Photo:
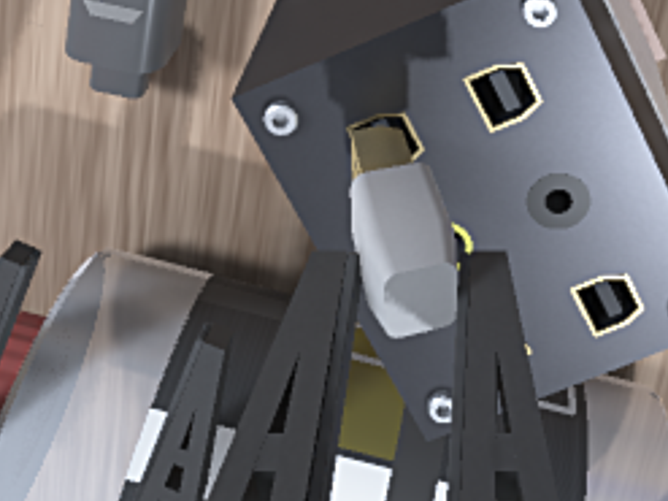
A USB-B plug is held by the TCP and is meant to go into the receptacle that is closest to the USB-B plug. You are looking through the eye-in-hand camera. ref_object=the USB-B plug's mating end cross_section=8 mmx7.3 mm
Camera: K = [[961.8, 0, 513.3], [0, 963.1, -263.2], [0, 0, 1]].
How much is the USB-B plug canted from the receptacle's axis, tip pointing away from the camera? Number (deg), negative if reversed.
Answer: 8
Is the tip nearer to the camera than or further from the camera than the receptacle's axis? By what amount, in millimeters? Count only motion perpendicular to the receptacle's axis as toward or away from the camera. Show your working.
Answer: Tip at (377, 151), receptacle at (387, 142)
Gap along the axis ≈ 1.8 mm
Pushed straight in, it lands at (378, 143)
Its miss has a component of 2.5 px further from the camera
Scale that way ≈ 6.12 px/mm
Offset = 2.5 / 6.12 = 0.4 mm
So: 0.4 mm further
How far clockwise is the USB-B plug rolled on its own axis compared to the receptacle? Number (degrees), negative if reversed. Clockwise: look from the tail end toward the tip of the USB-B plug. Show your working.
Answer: Across its tip, its midline runs from (351, 156) to (402, 147)
Matched to the receptacle, that would run from (354, 165) to (399, 138)
So it's rolled about 24° clockwise
So: 24
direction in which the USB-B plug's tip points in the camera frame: [-0.30, -0.13, 0.95]
